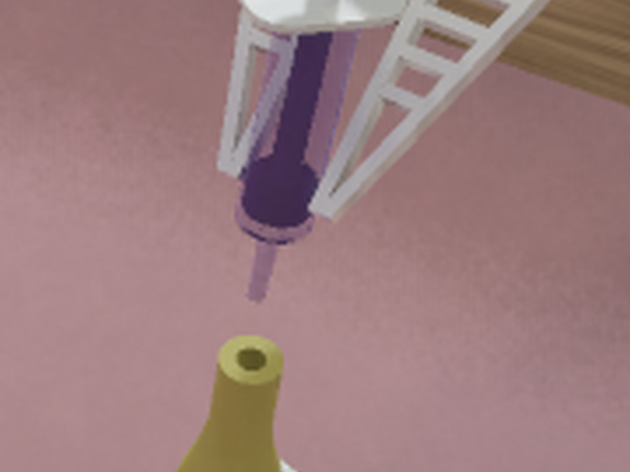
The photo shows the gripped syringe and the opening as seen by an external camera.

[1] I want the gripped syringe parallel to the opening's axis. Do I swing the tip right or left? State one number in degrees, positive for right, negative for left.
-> 2
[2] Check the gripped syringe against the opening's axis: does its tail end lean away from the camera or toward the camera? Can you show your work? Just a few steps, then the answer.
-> If it were straight, the gripped syringe would be seen about 43° from end-on
It's seen about 50° from end-on
Its tail end leans 50 - 43 = 7° away from the camera, so its tip points toward the camera
Answer: Away
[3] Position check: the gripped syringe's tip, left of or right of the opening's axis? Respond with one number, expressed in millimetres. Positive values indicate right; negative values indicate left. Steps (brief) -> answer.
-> Tip at x=256, y=296, opening at x=251, y=359
Gap along the axis ≈ 13.7 mm
Pushed straight in, it lands at x=247, y=348
Its miss has a component of 5.7 px left
Scale that way ≈ 5.77 px/mm
Offset = 5.7 / 5.77 = 1.0 mm
Answer: -1.0
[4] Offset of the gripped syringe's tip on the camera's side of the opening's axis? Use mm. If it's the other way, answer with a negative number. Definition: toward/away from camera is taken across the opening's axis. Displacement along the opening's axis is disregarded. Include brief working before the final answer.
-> Tip at x=256, y=296, opening at x=251, y=359
Gap along the axis ≈ 13.7 mm
Pushed straight in, it lands at x=247, y=348
Its miss has a component of 9.8 px away from the camera
Scale that way ≈ 4.24 px/mm
Offset = 9.8 / 4.24 = 2.3 mm
Answer: -2.3
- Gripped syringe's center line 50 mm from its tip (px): x=310, y=58
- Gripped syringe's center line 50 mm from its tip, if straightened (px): x=292, y=80
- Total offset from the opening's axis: 2.5 mm
